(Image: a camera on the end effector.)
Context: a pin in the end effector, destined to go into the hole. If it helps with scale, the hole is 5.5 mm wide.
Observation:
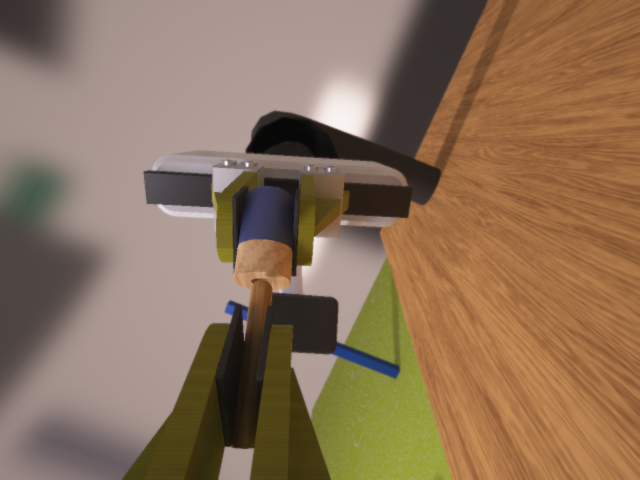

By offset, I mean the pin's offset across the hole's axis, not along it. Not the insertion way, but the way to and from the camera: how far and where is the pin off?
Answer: 4 mm too close to the camera
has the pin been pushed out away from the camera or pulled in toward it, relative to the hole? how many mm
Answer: pulled in toward the camera, 4 mm
